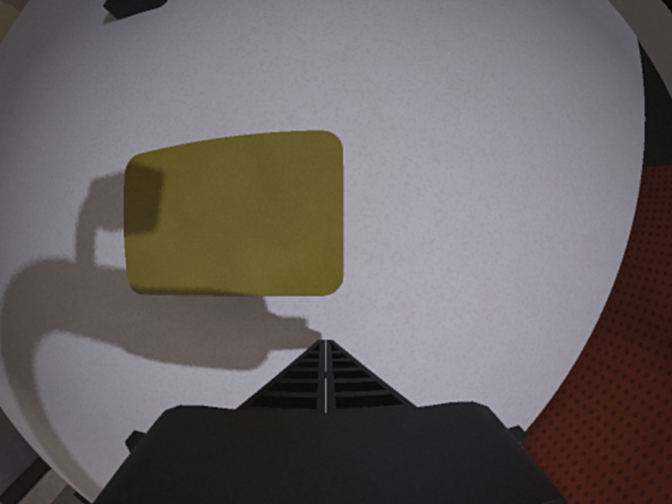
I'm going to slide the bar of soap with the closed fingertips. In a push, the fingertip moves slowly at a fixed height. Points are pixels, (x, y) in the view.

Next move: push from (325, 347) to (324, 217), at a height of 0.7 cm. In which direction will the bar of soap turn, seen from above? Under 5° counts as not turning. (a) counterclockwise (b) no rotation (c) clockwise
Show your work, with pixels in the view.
In the view, it goes mostly up.
The center of mass is at (228, 217). Projected to the push's height, it's at (233, 217).
The push's line passes right of the center of mass.
Pushing up, right of the center of mass, turns it counterclockwise.
Answer: a
